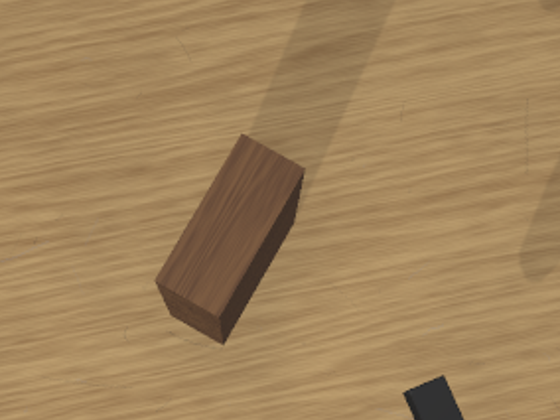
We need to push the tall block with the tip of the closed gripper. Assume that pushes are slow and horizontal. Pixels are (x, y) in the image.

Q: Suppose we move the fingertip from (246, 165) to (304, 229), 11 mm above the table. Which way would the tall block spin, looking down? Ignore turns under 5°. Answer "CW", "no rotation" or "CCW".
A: CW
